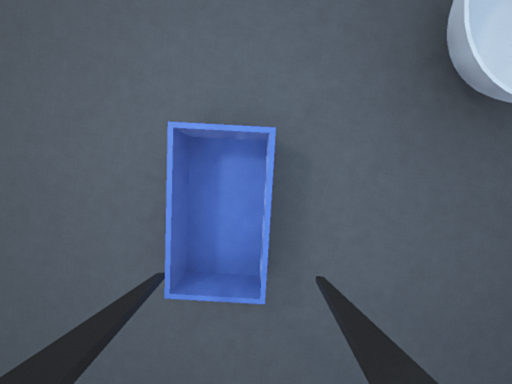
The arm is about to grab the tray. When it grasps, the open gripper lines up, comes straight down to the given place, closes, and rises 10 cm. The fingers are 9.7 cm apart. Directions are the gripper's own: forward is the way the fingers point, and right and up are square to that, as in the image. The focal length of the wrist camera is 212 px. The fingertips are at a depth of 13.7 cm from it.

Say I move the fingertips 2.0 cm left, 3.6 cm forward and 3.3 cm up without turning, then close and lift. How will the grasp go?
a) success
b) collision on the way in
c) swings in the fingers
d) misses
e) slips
a
